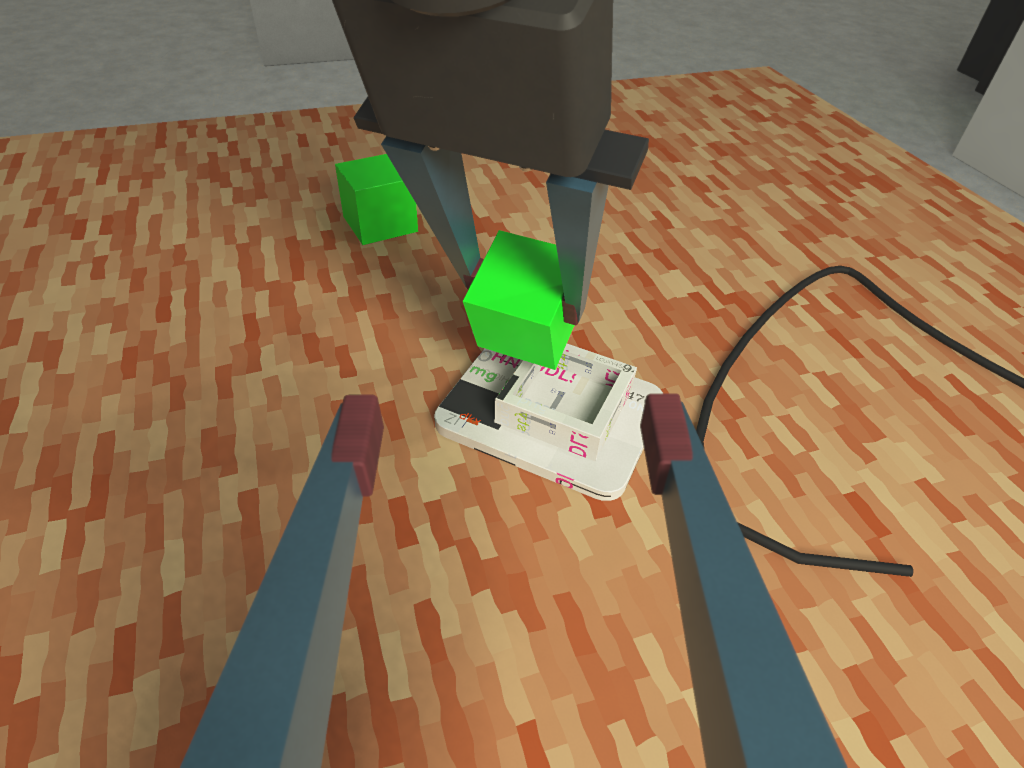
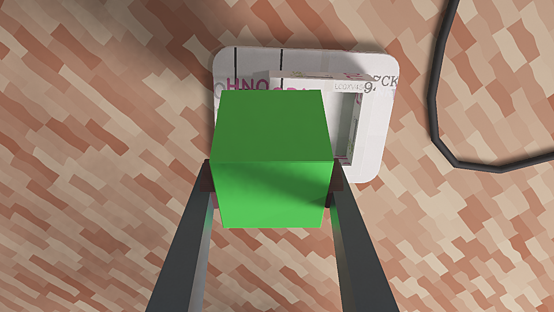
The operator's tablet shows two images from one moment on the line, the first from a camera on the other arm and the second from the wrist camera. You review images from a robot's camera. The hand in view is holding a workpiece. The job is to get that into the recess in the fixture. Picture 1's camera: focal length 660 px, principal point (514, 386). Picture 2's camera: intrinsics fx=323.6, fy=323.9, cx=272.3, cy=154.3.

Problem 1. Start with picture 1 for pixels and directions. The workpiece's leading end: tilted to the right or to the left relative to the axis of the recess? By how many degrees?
Right, 7 degrees
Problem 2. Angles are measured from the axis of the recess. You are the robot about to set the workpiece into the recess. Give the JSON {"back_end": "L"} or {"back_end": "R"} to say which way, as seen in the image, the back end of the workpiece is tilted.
{"back_end": "L"}
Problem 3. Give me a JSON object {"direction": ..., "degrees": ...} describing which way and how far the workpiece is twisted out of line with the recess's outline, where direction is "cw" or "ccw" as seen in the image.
{"direction": "ccw", "degrees": 3}
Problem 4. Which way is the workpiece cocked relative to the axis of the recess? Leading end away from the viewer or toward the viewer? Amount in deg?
Away, 20 degrees
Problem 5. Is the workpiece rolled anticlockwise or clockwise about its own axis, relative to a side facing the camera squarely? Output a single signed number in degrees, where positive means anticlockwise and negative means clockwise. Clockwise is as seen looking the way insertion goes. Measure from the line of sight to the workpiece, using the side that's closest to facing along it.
-30
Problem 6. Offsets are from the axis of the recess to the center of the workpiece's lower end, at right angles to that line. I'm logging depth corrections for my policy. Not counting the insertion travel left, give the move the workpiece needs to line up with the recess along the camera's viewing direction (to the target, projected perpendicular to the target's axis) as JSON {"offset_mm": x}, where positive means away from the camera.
{"offset_mm": -17.9}
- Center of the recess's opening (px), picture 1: (568, 382)
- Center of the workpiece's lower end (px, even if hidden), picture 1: (531, 324)
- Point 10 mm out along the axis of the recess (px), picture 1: (570, 368)
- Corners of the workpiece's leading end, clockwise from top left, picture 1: (509, 281), (583, 302), (554, 369), (478, 346)
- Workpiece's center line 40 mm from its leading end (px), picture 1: (523, 279)
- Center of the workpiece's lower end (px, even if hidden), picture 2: (271, 126)
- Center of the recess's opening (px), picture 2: (318, 129)
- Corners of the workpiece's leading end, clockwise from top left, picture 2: (222, 90), (319, 89), (311, 156), (231, 156)
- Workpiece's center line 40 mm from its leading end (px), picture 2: (271, 192)
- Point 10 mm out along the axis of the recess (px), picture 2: (321, 136)
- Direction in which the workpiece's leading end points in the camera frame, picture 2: [-0.01, -0.72, 0.69]
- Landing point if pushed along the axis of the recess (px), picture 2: (270, 112)
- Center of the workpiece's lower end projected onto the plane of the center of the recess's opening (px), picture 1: (529, 355)
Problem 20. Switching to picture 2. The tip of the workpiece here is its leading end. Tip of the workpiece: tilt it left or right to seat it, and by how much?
Left by 6°
